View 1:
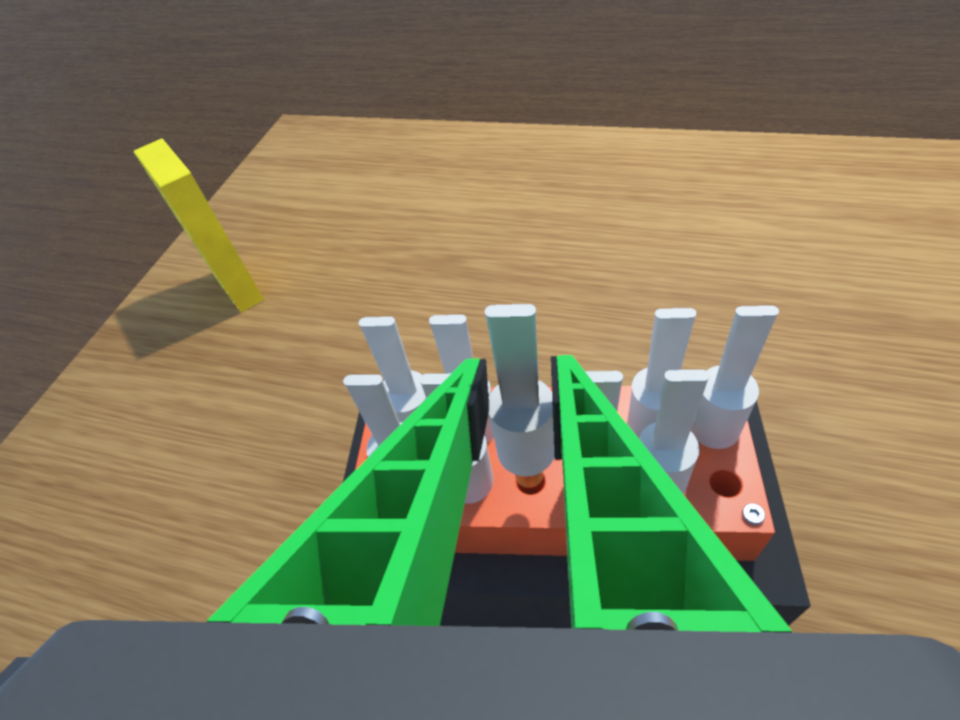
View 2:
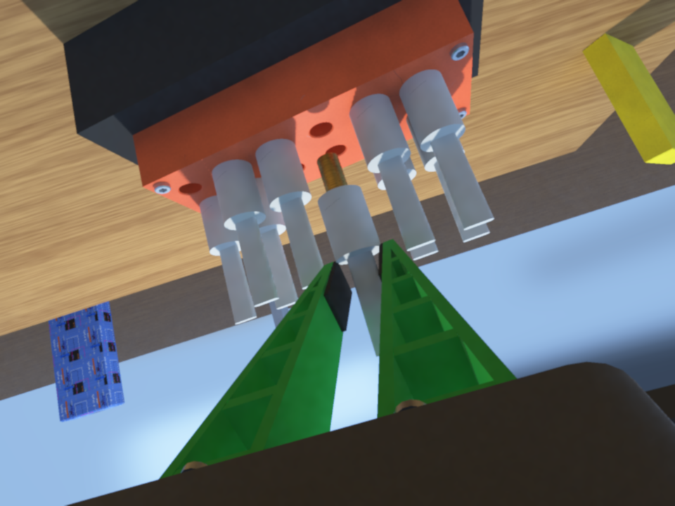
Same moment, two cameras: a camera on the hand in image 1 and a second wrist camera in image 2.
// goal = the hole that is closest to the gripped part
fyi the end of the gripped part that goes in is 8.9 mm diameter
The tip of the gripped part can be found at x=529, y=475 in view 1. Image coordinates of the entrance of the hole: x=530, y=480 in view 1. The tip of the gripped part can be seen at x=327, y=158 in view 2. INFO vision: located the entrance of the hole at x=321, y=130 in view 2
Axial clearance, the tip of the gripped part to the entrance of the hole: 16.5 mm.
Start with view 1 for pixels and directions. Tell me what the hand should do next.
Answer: Move the gripped part 6.2 mm further from the camera. Then guide it straight in.
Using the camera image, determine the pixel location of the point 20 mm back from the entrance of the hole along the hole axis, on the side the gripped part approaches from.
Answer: x=527, y=453
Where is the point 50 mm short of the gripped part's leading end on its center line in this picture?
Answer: x=518, y=385
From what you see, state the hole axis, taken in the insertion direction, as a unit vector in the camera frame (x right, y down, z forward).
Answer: [0.12, 0.61, 0.78]
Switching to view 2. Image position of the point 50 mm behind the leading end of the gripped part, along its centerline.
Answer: x=366, y=276
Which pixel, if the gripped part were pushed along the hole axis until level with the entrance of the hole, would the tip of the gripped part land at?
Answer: x=315, y=123
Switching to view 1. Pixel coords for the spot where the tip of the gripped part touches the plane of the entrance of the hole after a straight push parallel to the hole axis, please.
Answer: x=531, y=497
